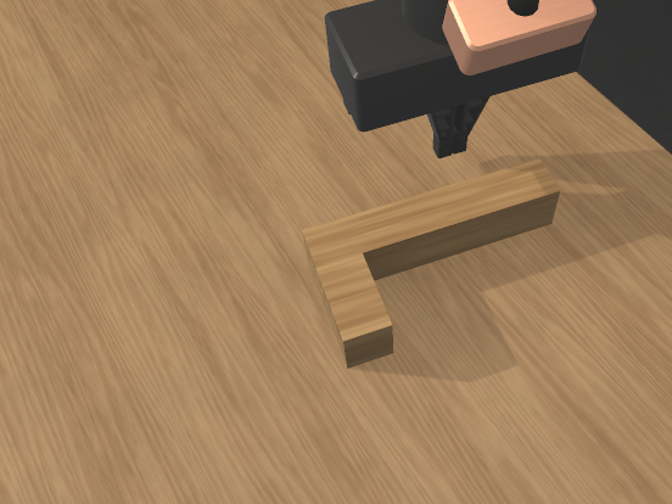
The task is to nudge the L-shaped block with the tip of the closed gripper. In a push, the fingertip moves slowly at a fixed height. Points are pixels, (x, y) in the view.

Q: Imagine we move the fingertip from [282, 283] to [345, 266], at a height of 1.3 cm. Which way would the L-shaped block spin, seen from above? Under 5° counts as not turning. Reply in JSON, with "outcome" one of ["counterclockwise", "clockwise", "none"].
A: {"outcome": "none"}
